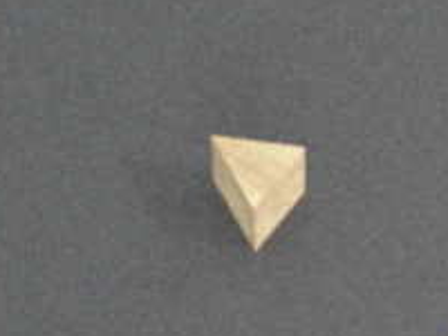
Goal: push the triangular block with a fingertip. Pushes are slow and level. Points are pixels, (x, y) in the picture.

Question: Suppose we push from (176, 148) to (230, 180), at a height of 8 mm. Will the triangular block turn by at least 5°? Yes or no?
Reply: No

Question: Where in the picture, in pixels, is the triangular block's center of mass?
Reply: (257, 186)

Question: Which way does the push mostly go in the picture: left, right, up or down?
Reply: right
